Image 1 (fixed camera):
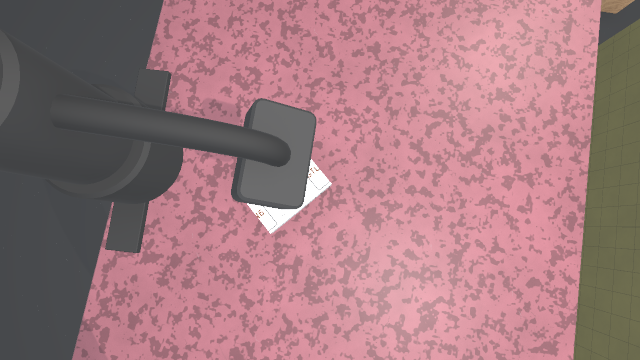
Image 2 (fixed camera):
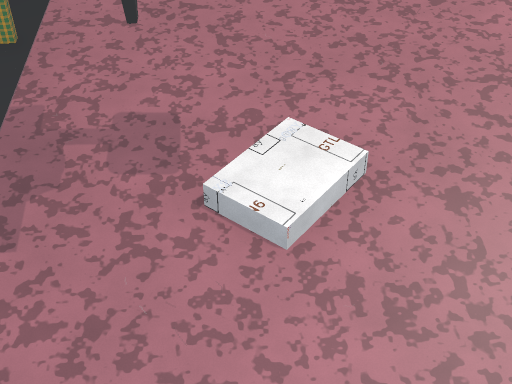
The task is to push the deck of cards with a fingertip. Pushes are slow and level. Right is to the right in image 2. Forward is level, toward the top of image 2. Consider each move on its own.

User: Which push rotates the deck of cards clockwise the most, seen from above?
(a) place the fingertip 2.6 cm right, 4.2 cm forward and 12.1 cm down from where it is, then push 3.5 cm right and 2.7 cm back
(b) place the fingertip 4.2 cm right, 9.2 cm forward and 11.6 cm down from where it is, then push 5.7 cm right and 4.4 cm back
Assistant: (b)
